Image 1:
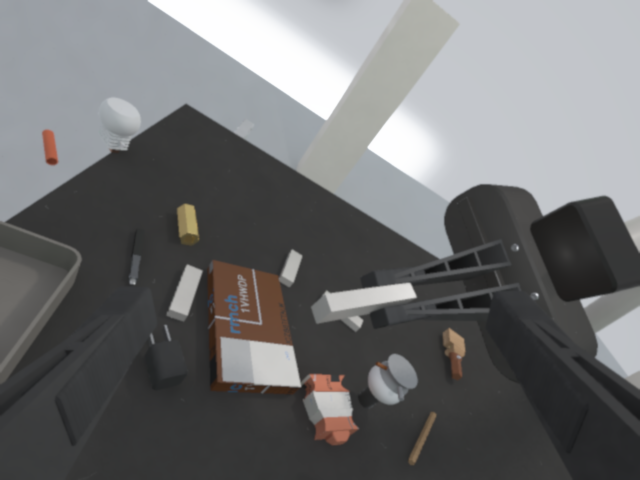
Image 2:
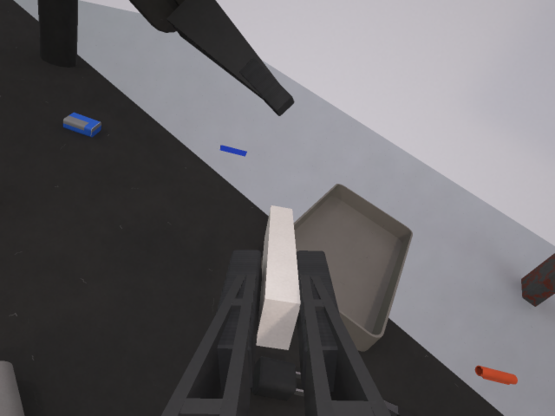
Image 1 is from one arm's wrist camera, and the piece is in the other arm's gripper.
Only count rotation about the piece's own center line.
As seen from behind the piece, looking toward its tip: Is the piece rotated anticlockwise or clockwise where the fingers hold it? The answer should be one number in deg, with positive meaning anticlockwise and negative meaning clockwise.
-10
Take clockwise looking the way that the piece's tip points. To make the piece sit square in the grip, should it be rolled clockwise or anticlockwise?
anticlockwise
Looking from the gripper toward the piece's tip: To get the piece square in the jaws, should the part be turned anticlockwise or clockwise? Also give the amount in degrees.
10° anticlockwise
